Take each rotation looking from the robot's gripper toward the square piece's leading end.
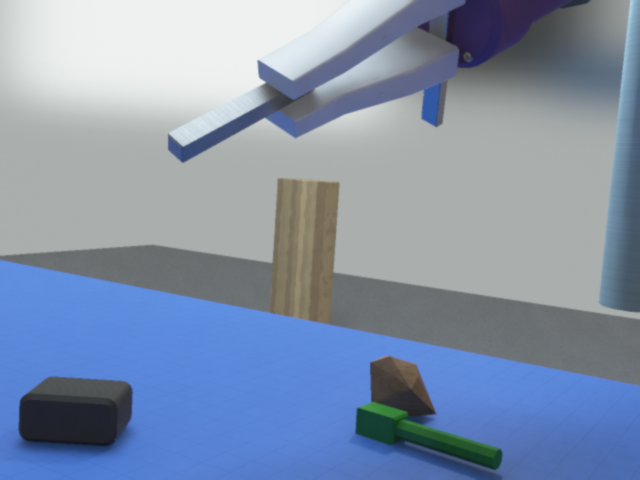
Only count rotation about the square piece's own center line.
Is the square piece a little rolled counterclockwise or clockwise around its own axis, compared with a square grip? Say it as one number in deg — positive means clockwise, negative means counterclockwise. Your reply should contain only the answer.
-11
